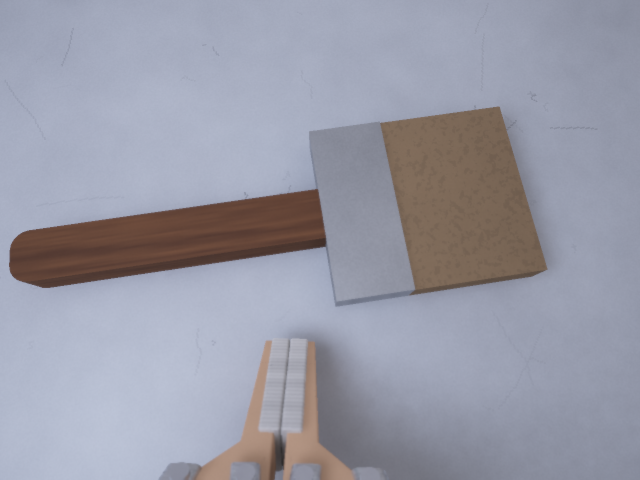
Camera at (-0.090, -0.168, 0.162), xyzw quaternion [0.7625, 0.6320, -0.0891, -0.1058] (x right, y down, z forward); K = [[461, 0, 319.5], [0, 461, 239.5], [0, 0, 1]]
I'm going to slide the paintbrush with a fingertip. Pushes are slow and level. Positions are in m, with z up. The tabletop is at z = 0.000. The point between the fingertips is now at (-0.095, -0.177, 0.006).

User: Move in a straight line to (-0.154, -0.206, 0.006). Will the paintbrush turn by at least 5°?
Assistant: Yes.

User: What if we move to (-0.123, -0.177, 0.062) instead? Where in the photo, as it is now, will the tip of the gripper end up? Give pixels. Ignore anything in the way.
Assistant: (254, 227)
